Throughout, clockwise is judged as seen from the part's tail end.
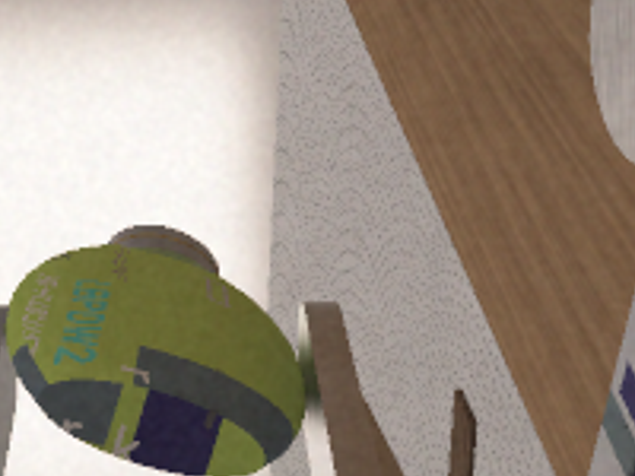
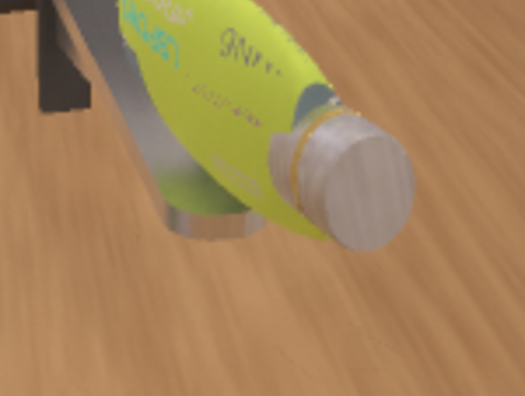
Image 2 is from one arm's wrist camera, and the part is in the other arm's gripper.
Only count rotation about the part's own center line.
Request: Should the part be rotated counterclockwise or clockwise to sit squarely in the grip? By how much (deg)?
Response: Counterclockwise, 17°
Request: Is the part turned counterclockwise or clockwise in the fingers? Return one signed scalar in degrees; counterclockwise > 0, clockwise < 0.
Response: -17
